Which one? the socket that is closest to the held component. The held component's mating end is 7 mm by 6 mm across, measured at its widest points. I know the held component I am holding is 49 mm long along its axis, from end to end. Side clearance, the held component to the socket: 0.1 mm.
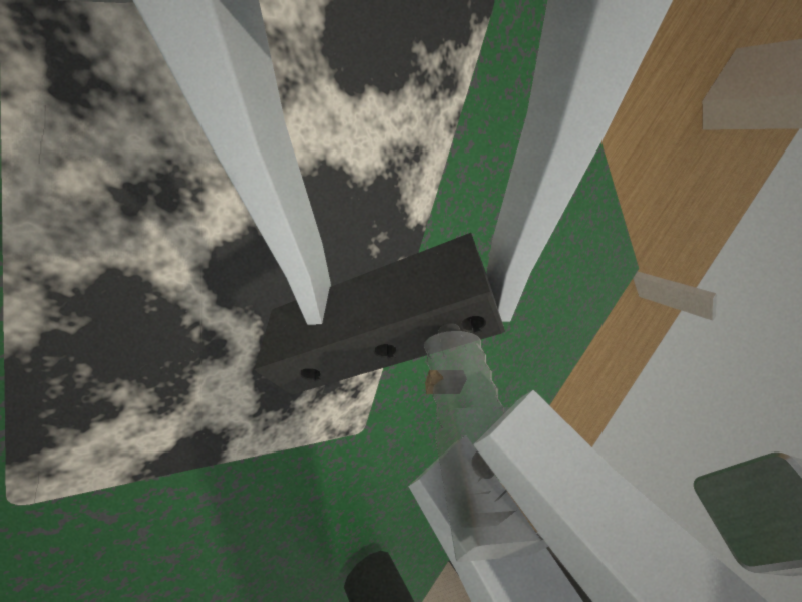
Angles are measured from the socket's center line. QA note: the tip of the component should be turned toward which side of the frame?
Right
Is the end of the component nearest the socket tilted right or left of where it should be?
left
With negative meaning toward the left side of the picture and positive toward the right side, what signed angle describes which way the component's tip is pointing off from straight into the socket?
-3°
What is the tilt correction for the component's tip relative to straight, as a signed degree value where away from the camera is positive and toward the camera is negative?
-2°
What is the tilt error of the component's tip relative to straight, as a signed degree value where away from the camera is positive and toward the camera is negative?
+2°
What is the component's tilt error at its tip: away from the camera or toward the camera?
The tip is off by 2° away from the camera.
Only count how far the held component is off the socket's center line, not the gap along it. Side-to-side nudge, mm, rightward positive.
6.8 mm
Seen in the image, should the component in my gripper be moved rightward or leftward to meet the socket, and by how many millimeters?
Rightward, 6.8 mm
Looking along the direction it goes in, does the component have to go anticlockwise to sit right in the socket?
Yes
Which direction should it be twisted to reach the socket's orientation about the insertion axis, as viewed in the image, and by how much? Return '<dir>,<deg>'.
counterclockwise,33
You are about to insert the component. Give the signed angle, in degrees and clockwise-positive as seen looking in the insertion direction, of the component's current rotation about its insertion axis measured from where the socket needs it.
+33°
